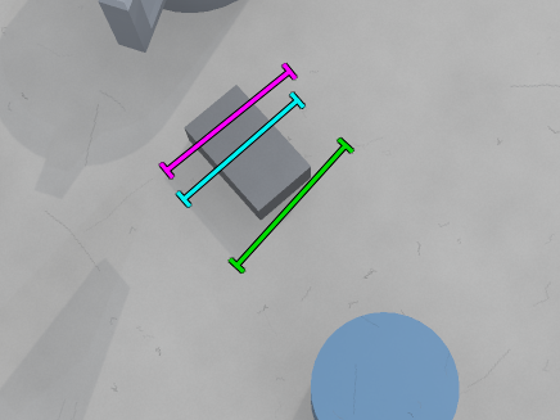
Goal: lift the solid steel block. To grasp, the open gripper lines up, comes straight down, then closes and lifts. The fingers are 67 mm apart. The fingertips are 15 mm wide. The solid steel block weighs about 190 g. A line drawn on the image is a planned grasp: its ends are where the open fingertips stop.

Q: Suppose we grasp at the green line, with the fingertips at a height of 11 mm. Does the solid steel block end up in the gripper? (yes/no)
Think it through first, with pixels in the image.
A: Open fingertips: (236, 265) and (345, 145)
Way in: clear.
The fingers overlap it by 8 mm from their tips.
They meet a corner or a slope.
That's too steep for friction to hold.
Answer: no
